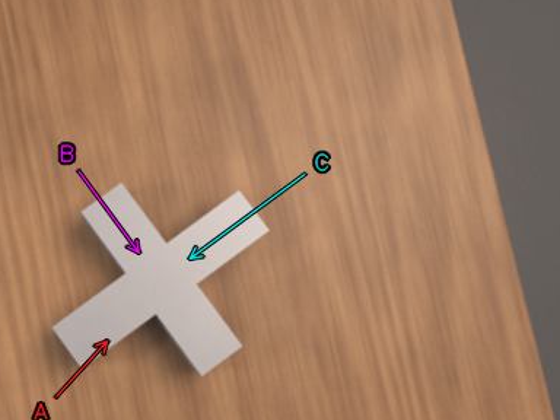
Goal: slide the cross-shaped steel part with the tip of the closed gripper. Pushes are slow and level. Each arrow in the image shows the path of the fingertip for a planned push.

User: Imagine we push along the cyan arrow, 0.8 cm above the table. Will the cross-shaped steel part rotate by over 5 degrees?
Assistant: No
